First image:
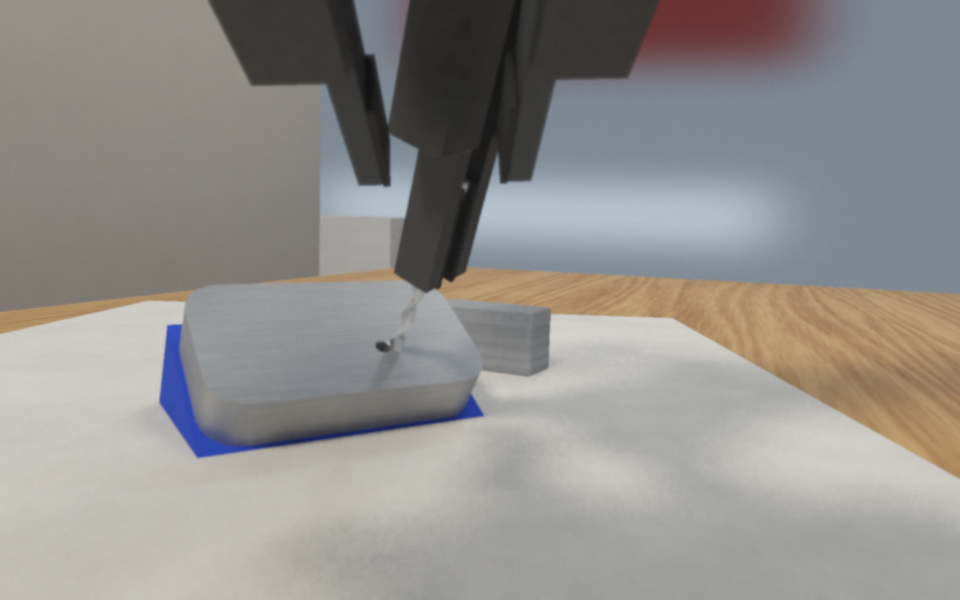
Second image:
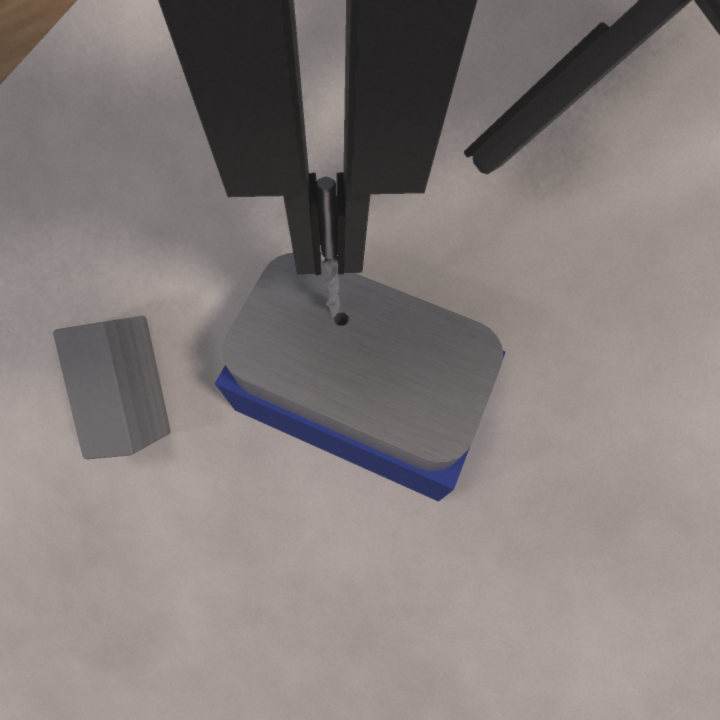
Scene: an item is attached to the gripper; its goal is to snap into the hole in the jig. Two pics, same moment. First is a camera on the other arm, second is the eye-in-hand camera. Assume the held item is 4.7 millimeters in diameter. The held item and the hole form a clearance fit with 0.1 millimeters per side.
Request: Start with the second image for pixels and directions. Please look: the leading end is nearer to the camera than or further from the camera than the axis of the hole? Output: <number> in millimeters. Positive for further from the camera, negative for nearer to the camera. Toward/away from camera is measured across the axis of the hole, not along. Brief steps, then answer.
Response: The second image: leading end at (333, 311), hole at (341, 318)
The first image: leading end at (395, 347), hole at (383, 346)
Let g be the gap along the axis, d the offset away from the second image's camera, and s the offset to the right in the second image
s ≈ -2.6 mm
In the second image it looks 2.5 mm out along the axis: 0.42 g + 0.91 d + 0.01 s = 2.5
In the first image it looks 0.8 mm out along the axis: 0.77 g - 0.31 d - 0.56 s = 0.8
Solving: g = 0.2 mm, d = 2.7 mm
Answer: +2.7
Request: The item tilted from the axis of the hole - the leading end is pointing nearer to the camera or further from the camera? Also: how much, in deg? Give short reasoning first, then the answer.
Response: If it were straight, the item would be seen about 26° from end-on
It's seen about 28° from end-on
Its tail end leans 28 - 26 = 2° further from the camera, so its leading end points nearer to the camera
Answer: Nearer, 2°
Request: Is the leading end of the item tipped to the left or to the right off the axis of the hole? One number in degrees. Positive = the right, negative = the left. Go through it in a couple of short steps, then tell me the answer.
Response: Leading end at (333, 311)
50 mm back along its center line: (327, 219)
If it were straight, that would be at (325, 226)
The difference has a component of 2.5 px to the right
At about 3.9 px/mm, that's 2.5 / 3.9 = 0.6 mm
Its tail end leans asin(0.6 / 50) = 1° that way, so its leading end points to the left
Answer: -1
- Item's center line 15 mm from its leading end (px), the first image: (408, 312)
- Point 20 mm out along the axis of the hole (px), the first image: (399, 297)
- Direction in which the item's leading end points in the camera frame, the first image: [-0.35, 0.75, 0.57]
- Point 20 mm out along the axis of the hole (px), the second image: (339, 290)
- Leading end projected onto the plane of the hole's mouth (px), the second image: (333, 311)
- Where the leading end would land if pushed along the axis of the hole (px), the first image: (395, 348)
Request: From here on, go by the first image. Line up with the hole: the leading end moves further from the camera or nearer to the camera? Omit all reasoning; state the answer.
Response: Nearer
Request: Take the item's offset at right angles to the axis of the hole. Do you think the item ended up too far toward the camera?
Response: No
